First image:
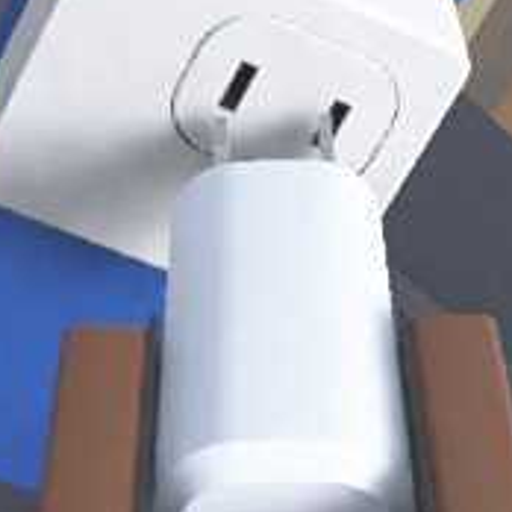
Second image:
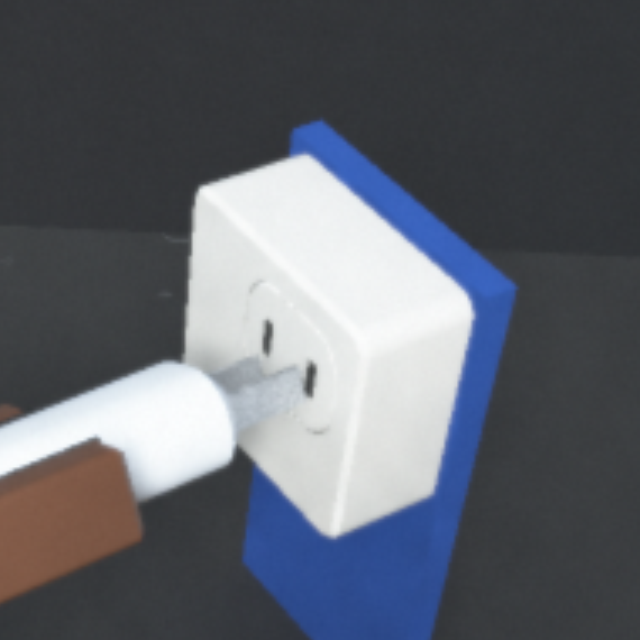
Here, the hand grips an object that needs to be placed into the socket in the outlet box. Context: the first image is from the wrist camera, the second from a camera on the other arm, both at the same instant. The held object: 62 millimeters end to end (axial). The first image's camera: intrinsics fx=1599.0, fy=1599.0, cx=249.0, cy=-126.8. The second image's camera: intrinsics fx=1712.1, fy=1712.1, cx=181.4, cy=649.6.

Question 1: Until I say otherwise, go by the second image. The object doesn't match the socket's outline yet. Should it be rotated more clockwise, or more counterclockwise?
It should be rotated more clockwise.
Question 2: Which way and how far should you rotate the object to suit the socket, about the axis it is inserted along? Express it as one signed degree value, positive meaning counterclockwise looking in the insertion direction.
-28°
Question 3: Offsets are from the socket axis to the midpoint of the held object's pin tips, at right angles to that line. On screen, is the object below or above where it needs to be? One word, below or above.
below
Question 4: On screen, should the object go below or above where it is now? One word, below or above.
above
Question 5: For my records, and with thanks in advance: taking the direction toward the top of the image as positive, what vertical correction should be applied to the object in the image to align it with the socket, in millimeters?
+3 mm
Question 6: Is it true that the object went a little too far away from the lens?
Yes
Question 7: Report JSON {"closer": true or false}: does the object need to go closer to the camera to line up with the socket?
{"closer": true}
